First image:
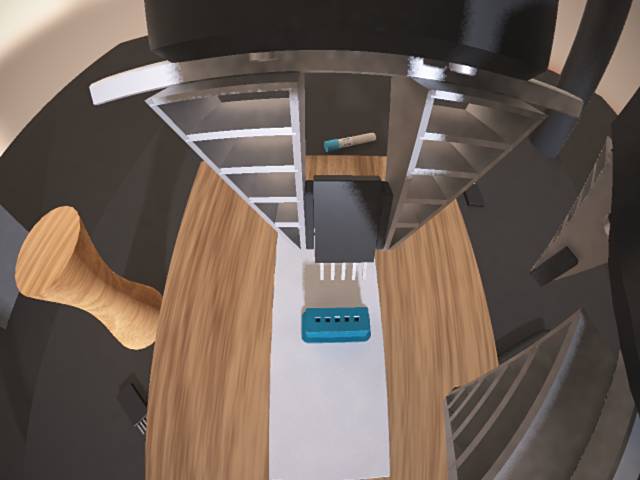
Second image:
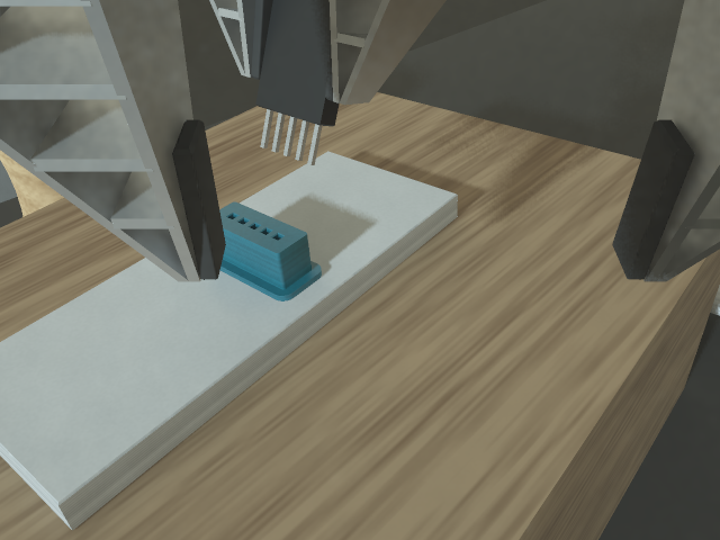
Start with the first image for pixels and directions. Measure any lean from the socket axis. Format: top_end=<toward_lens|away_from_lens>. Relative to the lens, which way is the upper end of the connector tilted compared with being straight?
top_end=away_from_lens
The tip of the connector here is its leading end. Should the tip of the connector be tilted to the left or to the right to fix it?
The tip should be tilted to the left.
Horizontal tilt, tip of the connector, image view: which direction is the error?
Right
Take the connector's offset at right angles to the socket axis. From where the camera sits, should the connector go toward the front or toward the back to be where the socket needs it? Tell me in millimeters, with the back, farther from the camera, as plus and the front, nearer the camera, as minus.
-10.5 mm
